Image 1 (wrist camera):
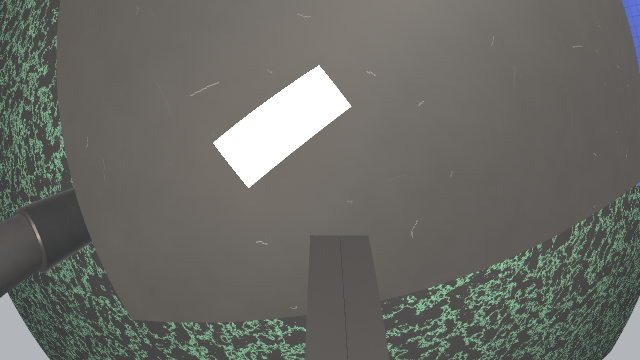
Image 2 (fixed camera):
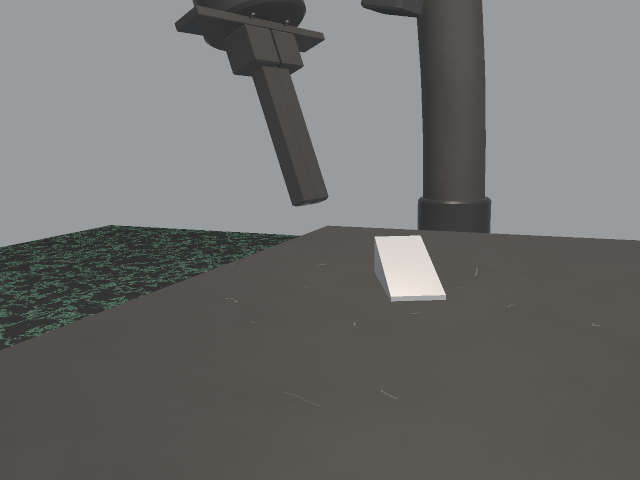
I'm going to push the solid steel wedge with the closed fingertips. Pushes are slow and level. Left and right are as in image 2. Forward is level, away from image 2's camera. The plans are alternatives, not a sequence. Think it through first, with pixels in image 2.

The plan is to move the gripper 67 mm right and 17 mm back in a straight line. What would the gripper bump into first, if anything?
Path of the gripper's tip: (311, 203) to (416, 204)
Height above the table: 55 mm to 55 mm
Nothing is in the way.
Answer: Nothing

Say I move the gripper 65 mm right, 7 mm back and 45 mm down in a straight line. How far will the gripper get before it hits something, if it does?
Path of the gripper's tip: (311, 203) to (409, 270)
Height above the table: 55 mm to 10 mm
After 60 mm, a finger hits the solid steel wedge at (389, 252).
Answer: About 60 mm

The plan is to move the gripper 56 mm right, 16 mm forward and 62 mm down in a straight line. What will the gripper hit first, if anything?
Path of the gripper's tip: (311, 203) to (392, 286)
Height above the table: 55 mm to -7 mm
After 52 mm, a finger hits the solid steel wedge at (377, 247).
Answer: The solid steel wedge

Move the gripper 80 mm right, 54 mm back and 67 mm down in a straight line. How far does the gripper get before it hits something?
Path of the gripper's tip: (311, 203) to (446, 323)
Height above the table: 55 mm to -12 mm
After 76 mm, a finger hits the solid steel wedge at (399, 275).
Answer: About 76 mm

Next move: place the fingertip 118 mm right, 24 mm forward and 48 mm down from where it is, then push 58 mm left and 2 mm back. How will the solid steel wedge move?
Center of mass: (404, 267)
Path: (476, 263) to (396, 265)
Looking along the push, its line passes 20 mm right of the center of mass.
Pushing on the right turns it counterclockwise.
Answer: It slides, and turns counterclockwise by about 45° (seen from above).
